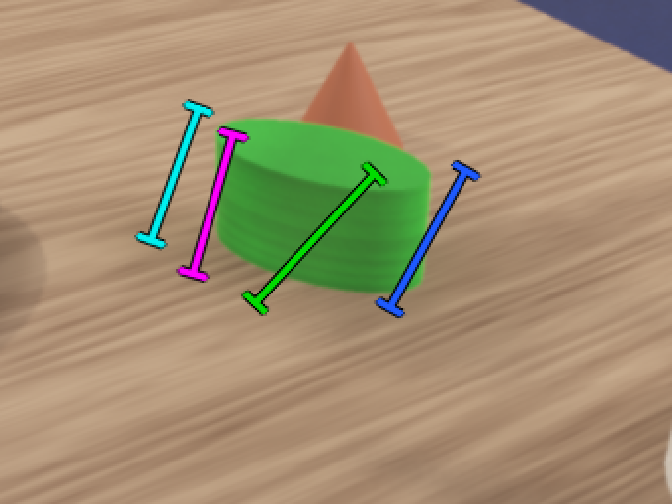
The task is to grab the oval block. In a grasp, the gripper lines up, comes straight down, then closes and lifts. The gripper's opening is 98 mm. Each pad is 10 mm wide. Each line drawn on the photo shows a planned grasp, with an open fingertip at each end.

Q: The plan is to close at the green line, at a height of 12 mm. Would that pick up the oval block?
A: Yes.
